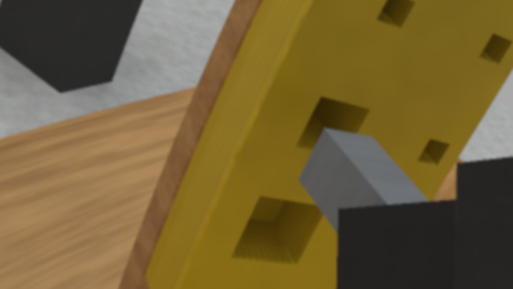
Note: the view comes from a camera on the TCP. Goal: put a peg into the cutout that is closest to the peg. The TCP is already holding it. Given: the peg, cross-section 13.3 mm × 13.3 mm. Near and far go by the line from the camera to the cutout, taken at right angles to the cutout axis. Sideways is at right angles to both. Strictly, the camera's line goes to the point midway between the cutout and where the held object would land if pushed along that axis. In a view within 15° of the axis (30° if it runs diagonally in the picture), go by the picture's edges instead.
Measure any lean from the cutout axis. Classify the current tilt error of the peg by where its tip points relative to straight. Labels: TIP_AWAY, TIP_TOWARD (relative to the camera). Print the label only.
TIP_TOWARD
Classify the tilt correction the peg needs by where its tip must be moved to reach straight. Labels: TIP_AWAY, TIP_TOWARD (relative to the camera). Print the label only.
TIP_AWAY
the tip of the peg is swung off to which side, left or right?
left
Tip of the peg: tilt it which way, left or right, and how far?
3.5° to the right
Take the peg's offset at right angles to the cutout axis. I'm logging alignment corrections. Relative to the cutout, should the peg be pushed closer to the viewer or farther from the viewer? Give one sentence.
It should be pushed farther from the viewer.
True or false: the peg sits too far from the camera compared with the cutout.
False
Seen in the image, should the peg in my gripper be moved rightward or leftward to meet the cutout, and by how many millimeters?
Rightward, 3.4 mm
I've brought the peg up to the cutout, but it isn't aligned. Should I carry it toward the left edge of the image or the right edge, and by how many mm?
The right edge, 3.4 mm
